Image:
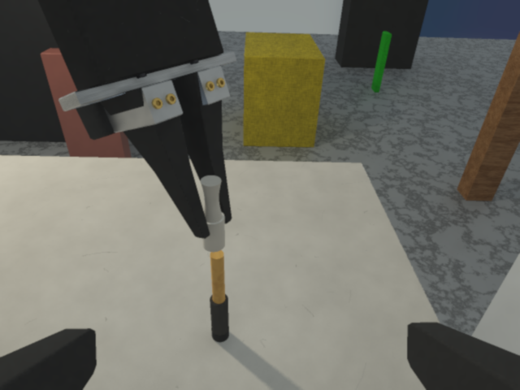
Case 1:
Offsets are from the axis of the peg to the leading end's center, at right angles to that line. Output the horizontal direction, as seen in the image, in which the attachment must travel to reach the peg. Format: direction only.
right

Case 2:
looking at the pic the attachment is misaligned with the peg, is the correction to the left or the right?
to the right

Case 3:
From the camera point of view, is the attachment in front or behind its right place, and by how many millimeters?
In front, 10 mm
